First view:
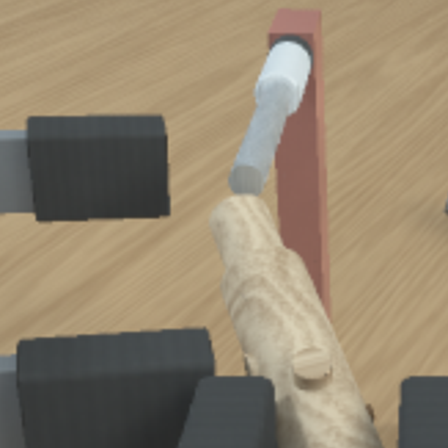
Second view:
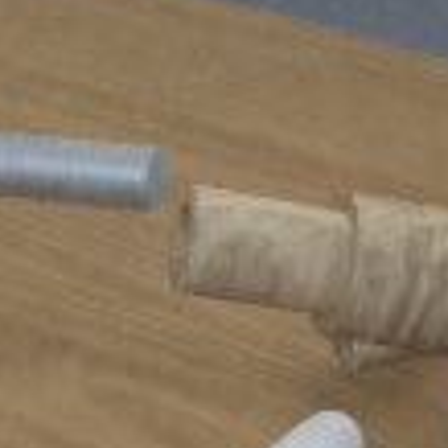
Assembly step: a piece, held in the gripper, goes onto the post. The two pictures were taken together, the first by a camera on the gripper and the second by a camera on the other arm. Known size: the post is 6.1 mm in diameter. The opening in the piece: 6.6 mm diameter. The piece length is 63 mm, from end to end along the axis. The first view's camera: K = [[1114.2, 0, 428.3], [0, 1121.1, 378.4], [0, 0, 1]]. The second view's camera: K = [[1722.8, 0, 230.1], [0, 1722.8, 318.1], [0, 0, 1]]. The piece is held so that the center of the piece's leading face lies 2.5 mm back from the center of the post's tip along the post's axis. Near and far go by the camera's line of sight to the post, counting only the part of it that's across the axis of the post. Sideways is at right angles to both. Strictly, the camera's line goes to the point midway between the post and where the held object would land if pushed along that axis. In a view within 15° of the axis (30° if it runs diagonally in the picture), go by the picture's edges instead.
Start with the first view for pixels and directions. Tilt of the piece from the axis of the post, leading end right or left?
left
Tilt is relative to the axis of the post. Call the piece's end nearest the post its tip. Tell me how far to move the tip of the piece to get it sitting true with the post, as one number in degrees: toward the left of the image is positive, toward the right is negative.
-28°
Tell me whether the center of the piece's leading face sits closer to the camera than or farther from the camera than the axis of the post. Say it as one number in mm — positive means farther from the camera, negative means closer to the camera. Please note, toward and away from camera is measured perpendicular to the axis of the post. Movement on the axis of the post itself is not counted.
+5.4
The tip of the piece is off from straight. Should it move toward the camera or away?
away
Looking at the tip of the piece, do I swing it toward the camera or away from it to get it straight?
Away
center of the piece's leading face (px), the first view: [238, 216]
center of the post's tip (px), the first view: [246, 181]
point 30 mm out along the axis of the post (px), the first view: [218, 261]
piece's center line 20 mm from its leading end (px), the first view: [271, 300]
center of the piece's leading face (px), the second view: [181, 237]
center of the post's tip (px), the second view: [156, 179]
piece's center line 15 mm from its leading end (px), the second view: [330, 263]
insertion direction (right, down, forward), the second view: [-0.96, -0.11, 0.25]
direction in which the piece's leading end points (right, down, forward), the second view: [-0.95, -0.15, -0.26]
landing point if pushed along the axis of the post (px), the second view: [156, 235]
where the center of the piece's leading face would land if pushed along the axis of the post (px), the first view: [240, 210]
